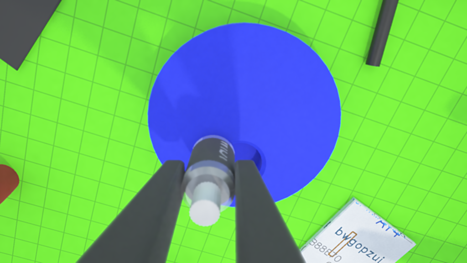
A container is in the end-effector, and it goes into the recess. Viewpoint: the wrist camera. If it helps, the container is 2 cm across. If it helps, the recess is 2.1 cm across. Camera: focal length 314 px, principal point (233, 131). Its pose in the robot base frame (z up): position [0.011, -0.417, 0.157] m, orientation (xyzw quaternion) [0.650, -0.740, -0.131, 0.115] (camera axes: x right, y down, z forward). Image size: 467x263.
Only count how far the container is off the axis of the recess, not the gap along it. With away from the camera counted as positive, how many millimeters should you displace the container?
5.8 mm
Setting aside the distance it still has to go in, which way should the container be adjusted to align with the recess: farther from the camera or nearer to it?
Farther
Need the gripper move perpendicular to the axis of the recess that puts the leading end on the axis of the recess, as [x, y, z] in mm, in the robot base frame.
[-8.0, -11.9, 0.0]
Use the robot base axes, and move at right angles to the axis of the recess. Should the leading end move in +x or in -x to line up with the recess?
-x
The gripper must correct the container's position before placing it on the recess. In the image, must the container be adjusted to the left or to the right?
To the right
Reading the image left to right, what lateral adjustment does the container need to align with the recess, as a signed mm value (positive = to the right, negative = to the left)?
+13.1 mm
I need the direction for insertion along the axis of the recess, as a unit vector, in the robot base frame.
[0.00, 0.00, -1.00]
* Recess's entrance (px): (240, 164)
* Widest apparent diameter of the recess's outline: 43 px
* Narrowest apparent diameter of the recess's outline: 39 px
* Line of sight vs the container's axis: 24°
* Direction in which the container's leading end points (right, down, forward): [0.00, -0.33, 0.94]
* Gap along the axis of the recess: 1.6 mm
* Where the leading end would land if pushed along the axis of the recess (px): (213, 152)
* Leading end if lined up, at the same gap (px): (240, 165)
